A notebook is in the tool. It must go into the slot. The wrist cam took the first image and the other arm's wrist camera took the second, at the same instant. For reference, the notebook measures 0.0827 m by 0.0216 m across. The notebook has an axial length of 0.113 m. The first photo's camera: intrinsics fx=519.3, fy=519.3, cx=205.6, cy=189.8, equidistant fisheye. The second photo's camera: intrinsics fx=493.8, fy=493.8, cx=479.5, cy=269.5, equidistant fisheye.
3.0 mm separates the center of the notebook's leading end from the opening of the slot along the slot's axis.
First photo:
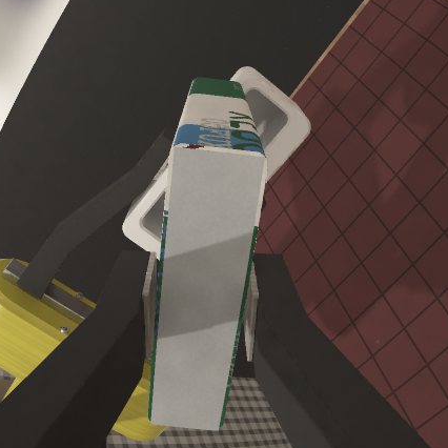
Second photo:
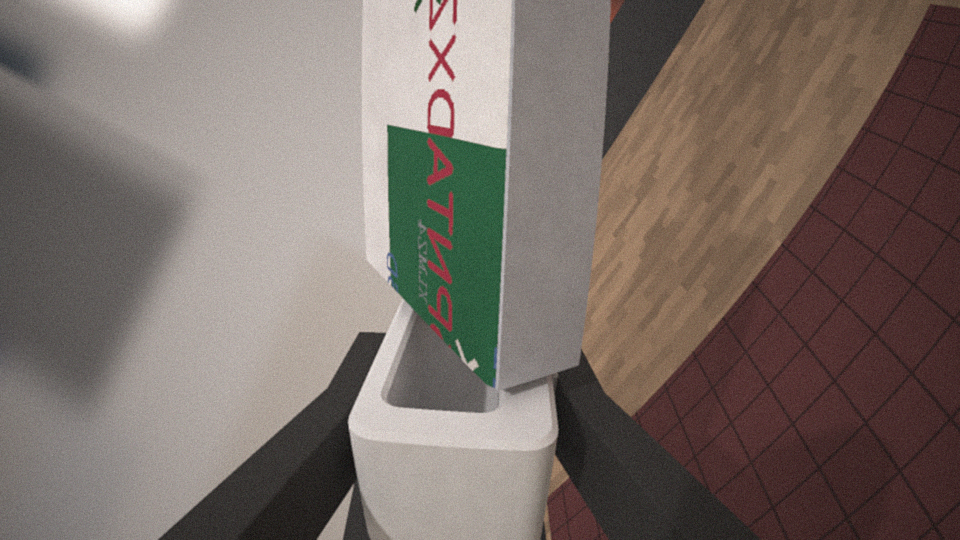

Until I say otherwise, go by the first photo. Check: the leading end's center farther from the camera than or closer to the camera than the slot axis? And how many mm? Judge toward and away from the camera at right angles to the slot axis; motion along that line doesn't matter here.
Closer, 1.7 mm

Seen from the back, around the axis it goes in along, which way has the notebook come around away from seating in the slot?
Counterclockwise

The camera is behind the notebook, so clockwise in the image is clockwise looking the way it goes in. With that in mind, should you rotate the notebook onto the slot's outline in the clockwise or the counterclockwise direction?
Rotate it in the clockwise direction.

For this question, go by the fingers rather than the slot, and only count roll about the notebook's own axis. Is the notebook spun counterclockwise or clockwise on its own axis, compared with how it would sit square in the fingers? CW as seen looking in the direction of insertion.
Clockwise

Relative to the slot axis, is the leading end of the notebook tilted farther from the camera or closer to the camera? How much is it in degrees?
0°

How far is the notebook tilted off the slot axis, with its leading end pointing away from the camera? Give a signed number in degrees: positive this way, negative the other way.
0

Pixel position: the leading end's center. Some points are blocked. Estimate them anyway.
[206, 171]

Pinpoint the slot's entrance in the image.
[212, 173]

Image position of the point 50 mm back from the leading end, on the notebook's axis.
[204, 214]

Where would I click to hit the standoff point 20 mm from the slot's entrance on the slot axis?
[211, 188]

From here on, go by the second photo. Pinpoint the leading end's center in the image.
[448, 299]

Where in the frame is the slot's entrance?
[460, 310]

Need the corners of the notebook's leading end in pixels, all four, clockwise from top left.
[364, 256], [424, 247], [582, 363], [493, 392]

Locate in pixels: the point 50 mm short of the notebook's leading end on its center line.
[451, 103]

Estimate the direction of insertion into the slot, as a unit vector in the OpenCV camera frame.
[-0.03, 0.93, 0.37]

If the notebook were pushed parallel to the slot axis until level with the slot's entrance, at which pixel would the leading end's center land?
[448, 309]

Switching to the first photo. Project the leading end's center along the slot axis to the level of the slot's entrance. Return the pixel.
[207, 169]

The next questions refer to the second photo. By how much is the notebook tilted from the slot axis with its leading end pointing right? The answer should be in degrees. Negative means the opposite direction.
0
